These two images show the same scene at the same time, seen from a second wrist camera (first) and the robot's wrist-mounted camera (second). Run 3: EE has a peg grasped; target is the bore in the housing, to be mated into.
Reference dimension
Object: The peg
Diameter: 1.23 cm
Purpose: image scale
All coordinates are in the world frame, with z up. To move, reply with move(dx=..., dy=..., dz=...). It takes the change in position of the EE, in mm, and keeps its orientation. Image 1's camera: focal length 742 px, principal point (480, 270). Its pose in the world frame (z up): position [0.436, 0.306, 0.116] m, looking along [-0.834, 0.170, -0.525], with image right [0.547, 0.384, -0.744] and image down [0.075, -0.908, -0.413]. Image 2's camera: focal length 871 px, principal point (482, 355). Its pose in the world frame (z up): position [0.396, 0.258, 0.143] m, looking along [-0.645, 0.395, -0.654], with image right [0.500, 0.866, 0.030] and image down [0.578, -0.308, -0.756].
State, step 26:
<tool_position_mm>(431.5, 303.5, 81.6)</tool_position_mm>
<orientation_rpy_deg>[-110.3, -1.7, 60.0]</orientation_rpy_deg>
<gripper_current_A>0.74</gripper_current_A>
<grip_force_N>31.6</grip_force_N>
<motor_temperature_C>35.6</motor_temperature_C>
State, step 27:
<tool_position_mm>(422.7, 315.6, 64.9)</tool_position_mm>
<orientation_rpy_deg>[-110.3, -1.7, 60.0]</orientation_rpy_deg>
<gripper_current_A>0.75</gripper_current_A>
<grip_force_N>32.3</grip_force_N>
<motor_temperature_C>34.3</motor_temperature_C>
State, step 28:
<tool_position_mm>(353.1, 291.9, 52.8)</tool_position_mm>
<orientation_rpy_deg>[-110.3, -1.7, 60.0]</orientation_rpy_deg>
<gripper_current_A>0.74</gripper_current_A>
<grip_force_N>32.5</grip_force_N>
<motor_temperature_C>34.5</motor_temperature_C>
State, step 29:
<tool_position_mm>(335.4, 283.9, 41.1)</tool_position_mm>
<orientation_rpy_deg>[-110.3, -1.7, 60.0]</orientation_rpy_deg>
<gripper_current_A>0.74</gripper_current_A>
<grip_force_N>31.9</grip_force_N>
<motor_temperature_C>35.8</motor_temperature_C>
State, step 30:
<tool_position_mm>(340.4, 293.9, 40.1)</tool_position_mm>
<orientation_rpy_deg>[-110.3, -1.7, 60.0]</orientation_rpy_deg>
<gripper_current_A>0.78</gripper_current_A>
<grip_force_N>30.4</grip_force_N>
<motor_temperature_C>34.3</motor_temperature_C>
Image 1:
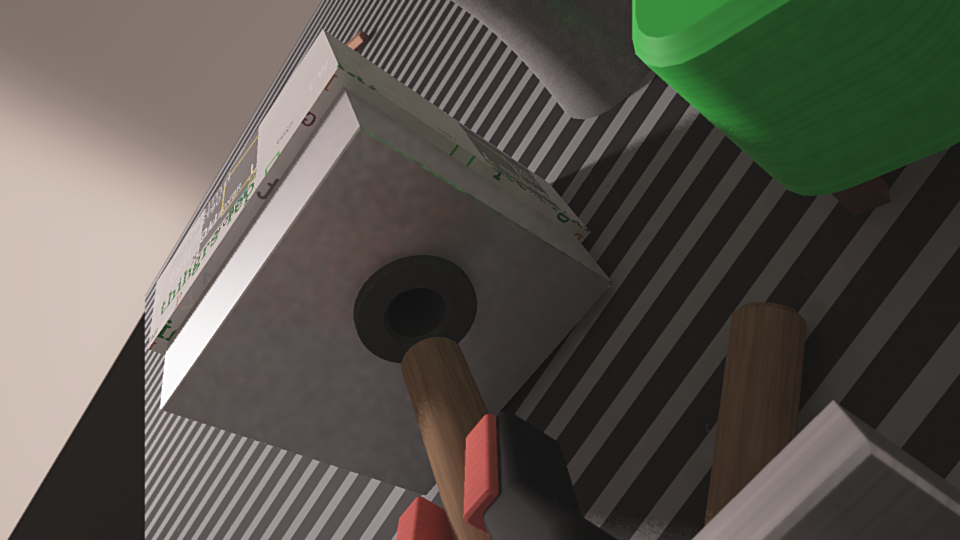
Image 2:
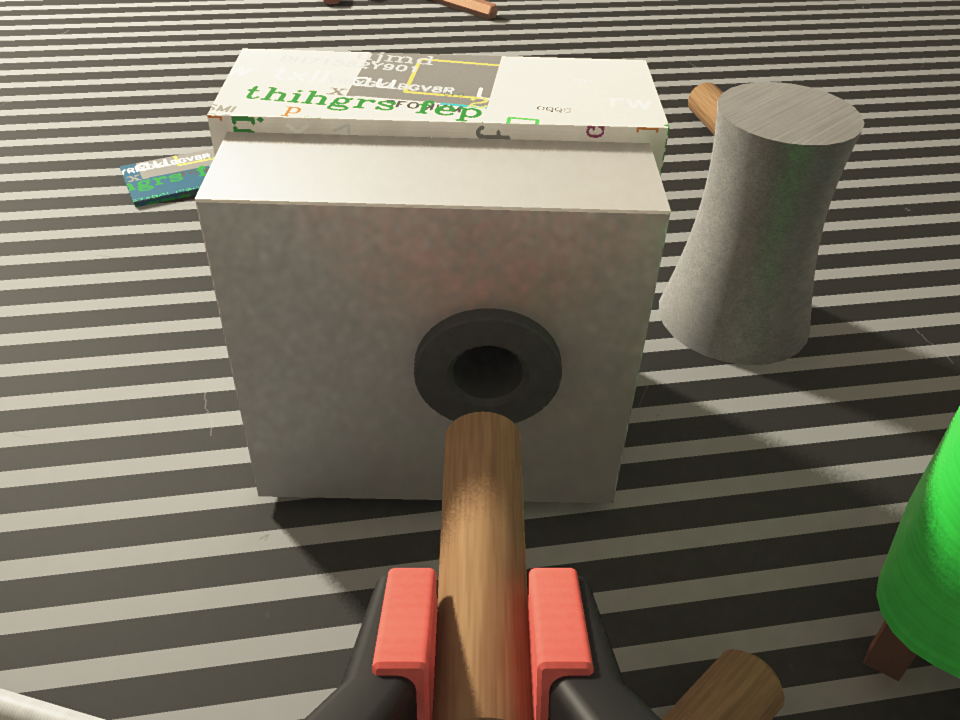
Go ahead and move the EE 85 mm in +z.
move(dx=0.0, dy=0.0, dz=85.0)
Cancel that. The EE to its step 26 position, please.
move(dx=91.1, dy=9.6, dz=41.5)
